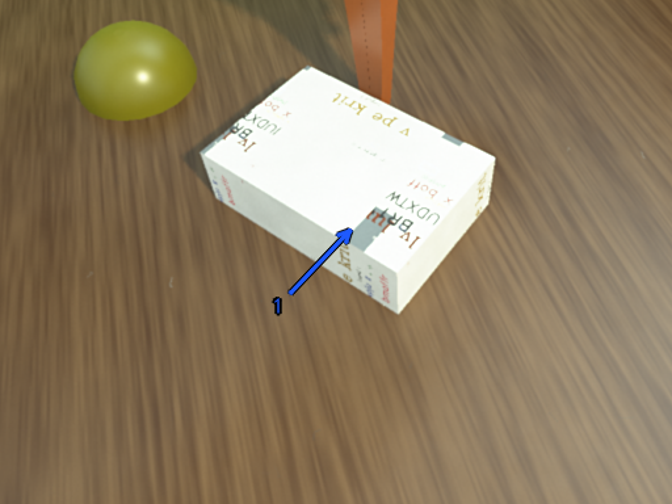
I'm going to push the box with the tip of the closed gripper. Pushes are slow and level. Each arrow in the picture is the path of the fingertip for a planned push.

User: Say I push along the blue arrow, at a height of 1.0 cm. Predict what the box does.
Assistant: It slides, and turns counterclockwise by about 5° (seen from above).
